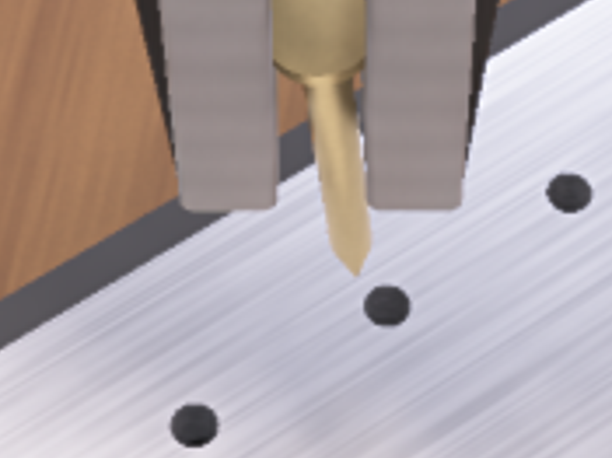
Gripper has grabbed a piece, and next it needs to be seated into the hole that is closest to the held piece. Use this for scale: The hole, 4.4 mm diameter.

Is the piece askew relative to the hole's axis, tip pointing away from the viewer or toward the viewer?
Away
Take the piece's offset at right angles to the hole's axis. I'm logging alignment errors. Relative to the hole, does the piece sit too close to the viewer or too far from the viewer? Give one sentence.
It sits too close to the viewer.
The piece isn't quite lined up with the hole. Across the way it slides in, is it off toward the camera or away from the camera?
toward
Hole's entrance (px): (387, 306)
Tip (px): (355, 274)
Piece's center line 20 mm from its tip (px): (335, 132)
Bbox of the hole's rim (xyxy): [363, 284, 411, 327]
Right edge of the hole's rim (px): (411, 306)
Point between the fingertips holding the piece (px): (320, 143)
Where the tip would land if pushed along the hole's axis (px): (356, 343)
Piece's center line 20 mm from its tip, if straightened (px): (355, 125)
